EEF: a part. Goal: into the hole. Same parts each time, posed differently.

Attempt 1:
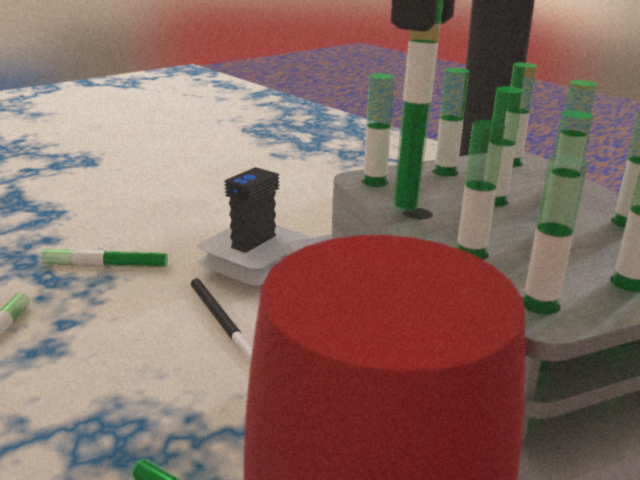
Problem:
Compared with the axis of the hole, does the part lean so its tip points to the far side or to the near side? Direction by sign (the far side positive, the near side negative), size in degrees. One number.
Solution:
-3
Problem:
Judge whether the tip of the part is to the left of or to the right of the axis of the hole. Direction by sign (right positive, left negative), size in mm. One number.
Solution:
-5
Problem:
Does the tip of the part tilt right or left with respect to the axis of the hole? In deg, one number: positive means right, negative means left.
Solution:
-1
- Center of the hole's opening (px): (417, 213)
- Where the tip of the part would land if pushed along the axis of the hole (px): (404, 213)

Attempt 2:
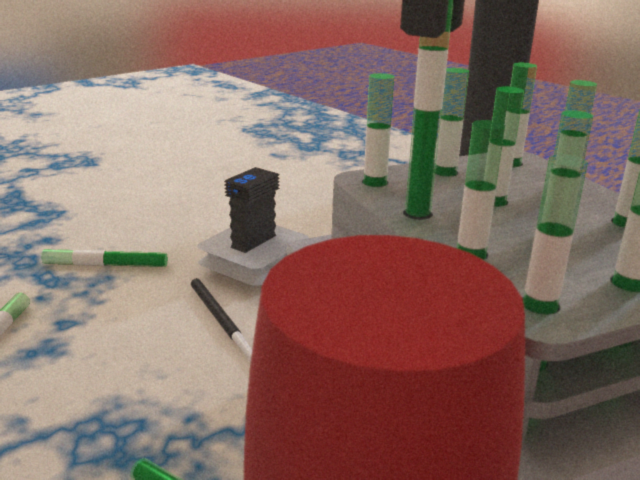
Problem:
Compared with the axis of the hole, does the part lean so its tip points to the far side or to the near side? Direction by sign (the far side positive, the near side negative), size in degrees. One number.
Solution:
0
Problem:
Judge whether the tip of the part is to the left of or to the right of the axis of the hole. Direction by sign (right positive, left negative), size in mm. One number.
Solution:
0
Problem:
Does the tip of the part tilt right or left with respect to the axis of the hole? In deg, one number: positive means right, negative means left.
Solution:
0
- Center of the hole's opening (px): (417, 213)
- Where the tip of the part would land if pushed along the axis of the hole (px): (417, 213)

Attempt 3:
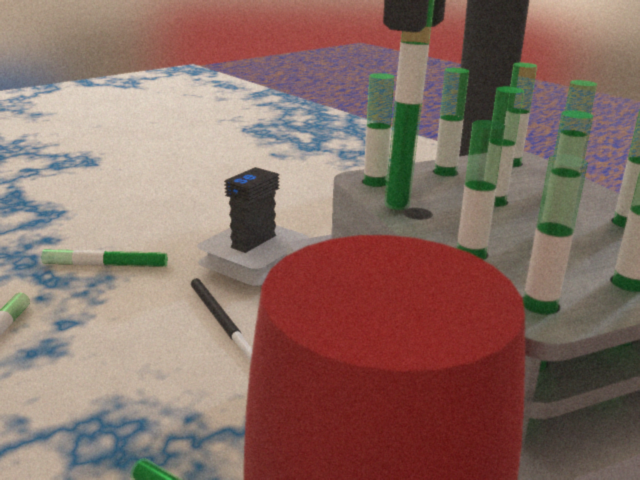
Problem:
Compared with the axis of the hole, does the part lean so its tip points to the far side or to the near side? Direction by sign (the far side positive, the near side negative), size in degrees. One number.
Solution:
-4
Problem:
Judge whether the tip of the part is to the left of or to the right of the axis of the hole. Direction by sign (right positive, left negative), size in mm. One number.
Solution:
-8
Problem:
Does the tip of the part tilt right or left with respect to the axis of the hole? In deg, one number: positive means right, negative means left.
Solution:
-2
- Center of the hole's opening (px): (417, 213)
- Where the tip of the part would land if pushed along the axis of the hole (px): (396, 208)

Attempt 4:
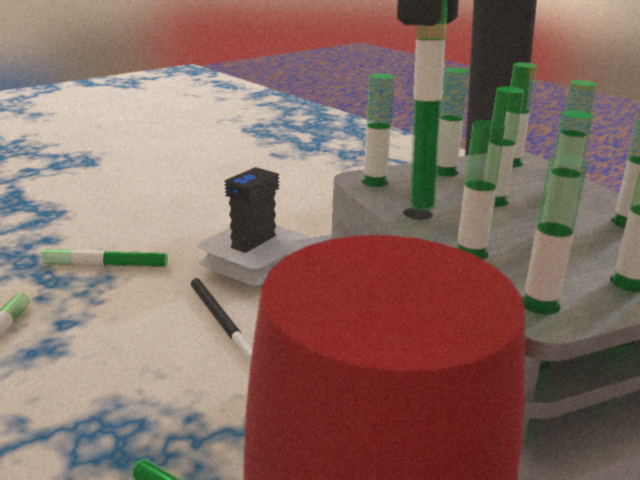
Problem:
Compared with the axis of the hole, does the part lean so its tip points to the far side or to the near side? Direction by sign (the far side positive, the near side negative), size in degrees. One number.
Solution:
-5
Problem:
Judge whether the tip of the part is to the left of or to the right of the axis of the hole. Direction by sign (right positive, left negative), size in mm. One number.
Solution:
1
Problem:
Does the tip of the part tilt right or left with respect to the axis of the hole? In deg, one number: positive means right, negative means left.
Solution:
3
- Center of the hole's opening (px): (417, 213)
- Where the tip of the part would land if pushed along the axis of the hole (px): (421, 214)

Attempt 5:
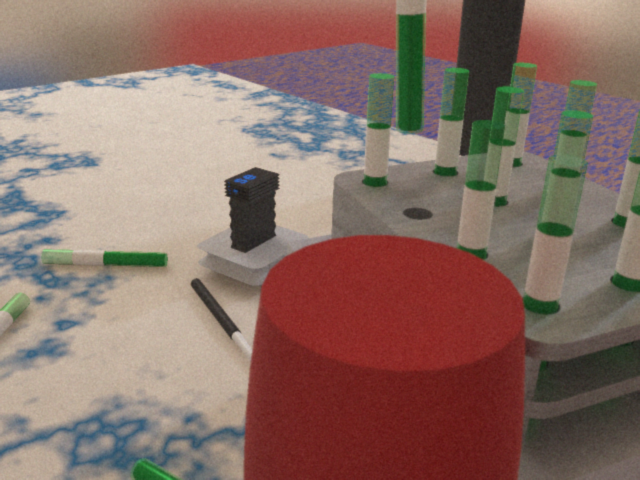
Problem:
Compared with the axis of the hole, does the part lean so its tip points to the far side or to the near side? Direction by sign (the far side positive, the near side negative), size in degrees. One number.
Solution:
-1
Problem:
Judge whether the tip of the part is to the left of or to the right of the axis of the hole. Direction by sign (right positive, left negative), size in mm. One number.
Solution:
-5
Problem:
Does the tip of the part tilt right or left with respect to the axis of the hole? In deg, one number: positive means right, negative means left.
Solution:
4
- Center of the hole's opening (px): (417, 213)
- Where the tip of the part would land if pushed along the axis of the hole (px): (403, 211)

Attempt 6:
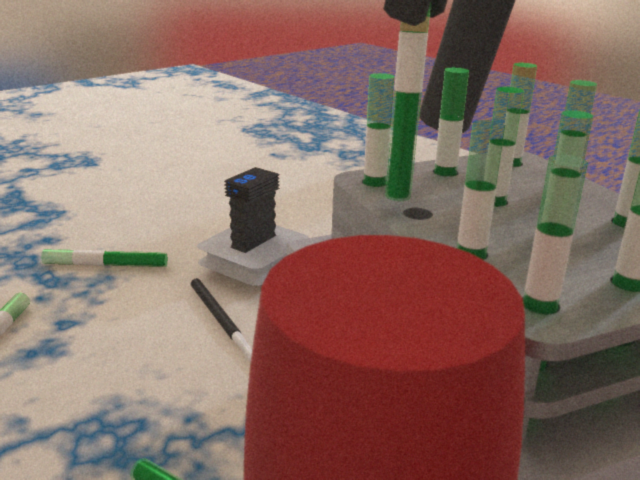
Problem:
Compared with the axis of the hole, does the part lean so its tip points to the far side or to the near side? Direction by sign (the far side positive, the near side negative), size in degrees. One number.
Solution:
-6
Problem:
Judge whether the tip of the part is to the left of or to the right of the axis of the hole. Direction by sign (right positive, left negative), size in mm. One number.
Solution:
-8
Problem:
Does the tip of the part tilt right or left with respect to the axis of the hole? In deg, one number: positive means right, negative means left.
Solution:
-1
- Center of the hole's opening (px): (417, 213)
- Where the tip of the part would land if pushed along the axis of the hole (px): (396, 208)

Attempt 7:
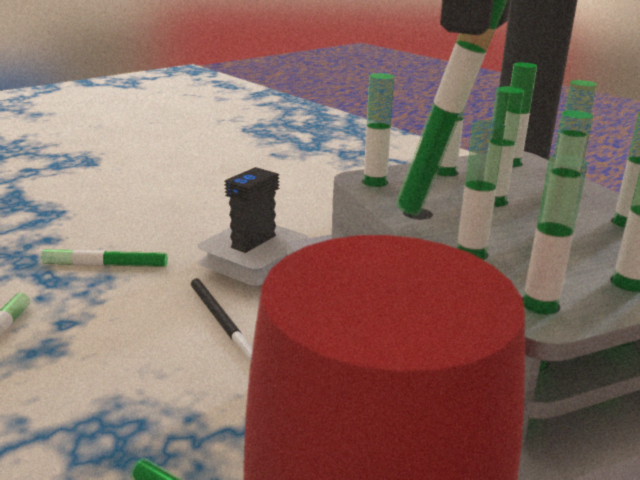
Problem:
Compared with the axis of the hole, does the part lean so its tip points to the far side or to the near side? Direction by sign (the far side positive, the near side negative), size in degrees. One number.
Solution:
5
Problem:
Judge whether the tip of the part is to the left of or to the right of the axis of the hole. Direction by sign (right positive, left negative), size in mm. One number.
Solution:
-3
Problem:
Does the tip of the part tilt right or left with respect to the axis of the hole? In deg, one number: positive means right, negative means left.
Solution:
-14
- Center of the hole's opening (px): (417, 213)
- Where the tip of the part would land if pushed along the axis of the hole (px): (406, 224)

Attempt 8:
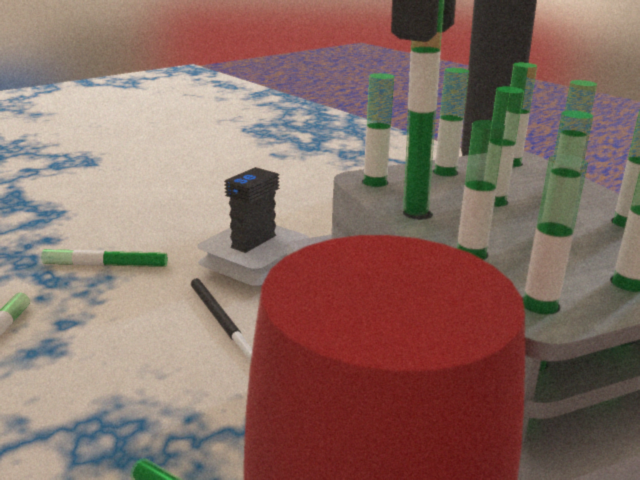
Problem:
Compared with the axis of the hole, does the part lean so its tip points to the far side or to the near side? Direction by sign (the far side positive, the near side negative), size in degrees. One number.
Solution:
4
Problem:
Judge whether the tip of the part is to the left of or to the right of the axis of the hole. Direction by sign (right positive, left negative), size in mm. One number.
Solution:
-1
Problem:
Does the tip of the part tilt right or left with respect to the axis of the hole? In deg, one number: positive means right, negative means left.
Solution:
2
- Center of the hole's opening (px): (417, 213)
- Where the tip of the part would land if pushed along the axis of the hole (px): (415, 211)
